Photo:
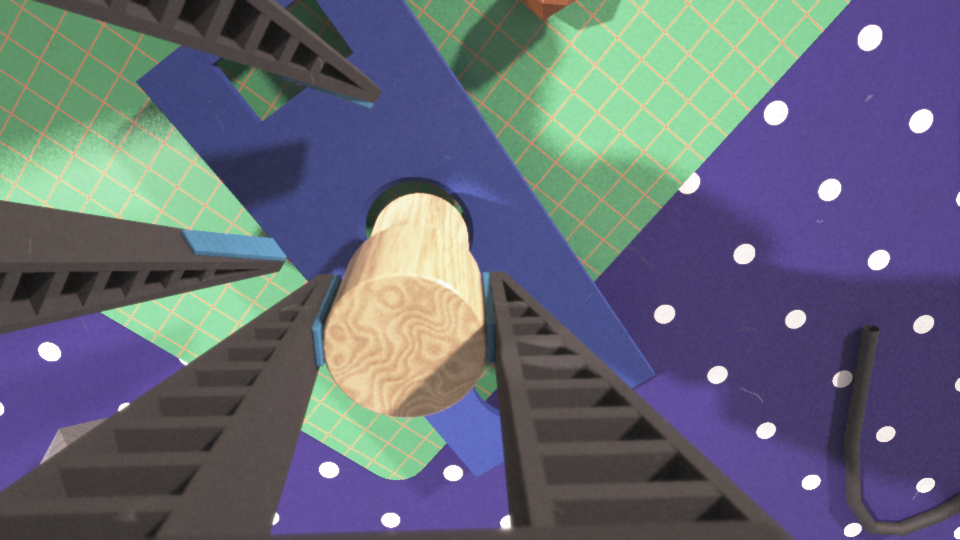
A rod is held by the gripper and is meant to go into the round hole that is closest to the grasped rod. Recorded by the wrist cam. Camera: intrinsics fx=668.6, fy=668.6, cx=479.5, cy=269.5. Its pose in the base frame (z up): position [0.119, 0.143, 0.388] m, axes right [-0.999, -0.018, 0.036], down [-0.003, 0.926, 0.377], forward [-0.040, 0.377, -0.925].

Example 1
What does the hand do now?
Shift the rod 0.16 cm left and 0.32 cm to the far side. Then push it straight in.
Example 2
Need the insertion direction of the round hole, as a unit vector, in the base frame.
[0.00, 0.00, -1.00]
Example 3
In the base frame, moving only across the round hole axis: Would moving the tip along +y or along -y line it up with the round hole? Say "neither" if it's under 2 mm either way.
+y
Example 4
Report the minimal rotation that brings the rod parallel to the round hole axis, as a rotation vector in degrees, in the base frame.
[0, 0, 0]
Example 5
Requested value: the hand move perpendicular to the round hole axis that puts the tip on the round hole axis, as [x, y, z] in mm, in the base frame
[2.1, 2.9, 0.0]
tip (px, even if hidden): (420, 237)
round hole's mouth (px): (415, 233)
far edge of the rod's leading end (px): (415, 273)
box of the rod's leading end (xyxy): [380, 198, 460, 273]
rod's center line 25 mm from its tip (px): (416, 269)
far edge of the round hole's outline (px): (408, 280)
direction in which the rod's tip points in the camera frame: [-0.04, -0.38, 0.93]
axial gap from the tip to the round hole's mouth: 1.17 cm
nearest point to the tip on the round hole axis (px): (413, 246)
